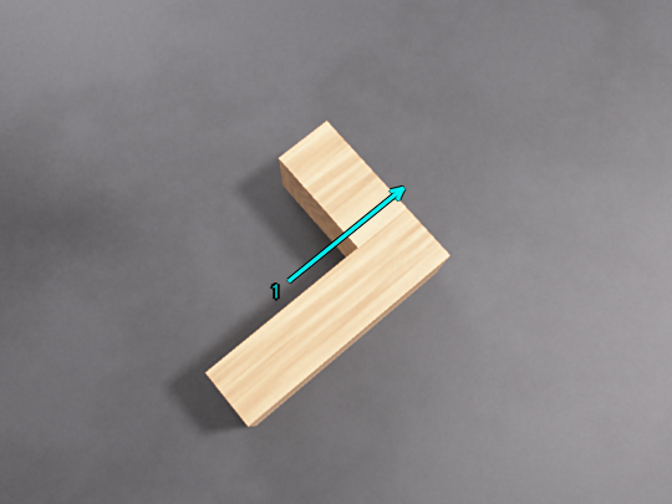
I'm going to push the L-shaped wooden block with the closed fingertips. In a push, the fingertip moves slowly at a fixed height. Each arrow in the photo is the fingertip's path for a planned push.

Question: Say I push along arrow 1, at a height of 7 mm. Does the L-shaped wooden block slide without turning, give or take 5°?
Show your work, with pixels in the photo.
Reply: The push goes from [289, 280] to [402, 188].
In the photo, it goes mostly right.
The center of mass is at [333, 277].
The push's line passes above the center of mass.
Pushing right, above the center of mass, turns it clockwise.
Answer: No
